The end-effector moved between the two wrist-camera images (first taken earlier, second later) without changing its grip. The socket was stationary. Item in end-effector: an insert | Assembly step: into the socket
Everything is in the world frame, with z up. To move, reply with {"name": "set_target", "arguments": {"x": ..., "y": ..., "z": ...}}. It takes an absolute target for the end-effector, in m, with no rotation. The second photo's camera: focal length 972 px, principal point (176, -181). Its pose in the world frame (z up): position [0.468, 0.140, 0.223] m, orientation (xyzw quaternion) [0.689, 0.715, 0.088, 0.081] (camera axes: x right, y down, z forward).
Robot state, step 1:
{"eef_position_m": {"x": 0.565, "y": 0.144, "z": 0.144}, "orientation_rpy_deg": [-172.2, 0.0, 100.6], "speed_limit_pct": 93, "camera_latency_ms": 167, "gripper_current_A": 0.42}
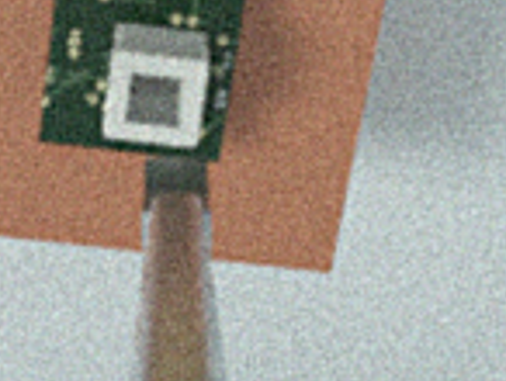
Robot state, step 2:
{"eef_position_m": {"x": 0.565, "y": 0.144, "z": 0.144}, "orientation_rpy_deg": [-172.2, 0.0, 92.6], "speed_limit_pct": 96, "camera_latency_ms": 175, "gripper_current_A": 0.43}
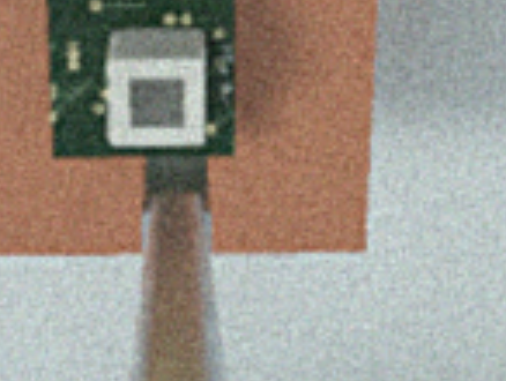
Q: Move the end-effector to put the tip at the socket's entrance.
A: {"name": "set_target", "arguments": {"x": 0.568, "y": 0.140, "z": 0.114}}
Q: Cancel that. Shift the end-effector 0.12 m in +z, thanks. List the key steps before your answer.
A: Now at {"x": 0.565, "y": 0.144, "z": 0.144}
Move by {"x": 0.000, "y": 0.000, "z": 0.120}
x: 0.565 + 0.000 = 0.565
y: 0.144 + 0.000 = 0.144
z: 0.144 + 0.120 = 0.264
Final answer: {"name": "set_target", "arguments": {"x": 0.565, "y": 0.144, "z": 0.264}}
